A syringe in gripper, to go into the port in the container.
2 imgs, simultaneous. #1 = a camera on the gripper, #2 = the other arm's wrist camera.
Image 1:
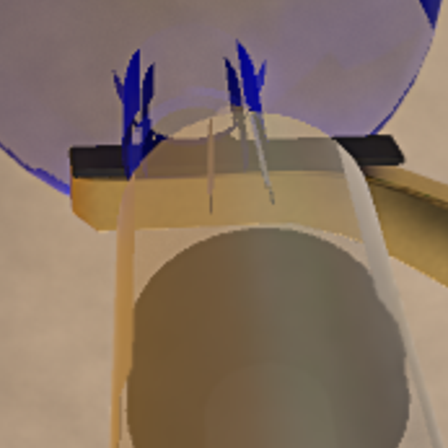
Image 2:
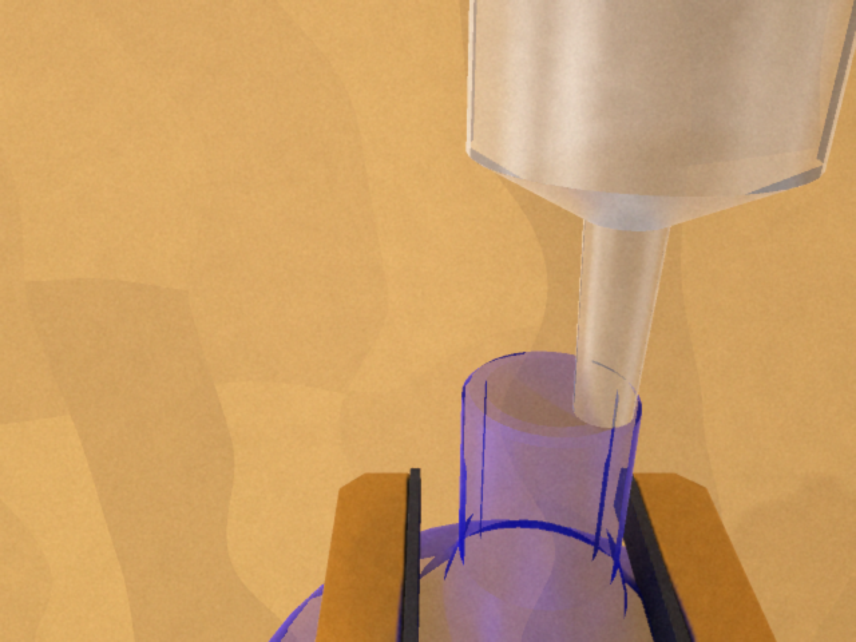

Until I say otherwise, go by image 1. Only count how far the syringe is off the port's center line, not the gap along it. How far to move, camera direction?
2.0 mm away from the camera.
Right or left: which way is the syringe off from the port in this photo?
It's off to the right.
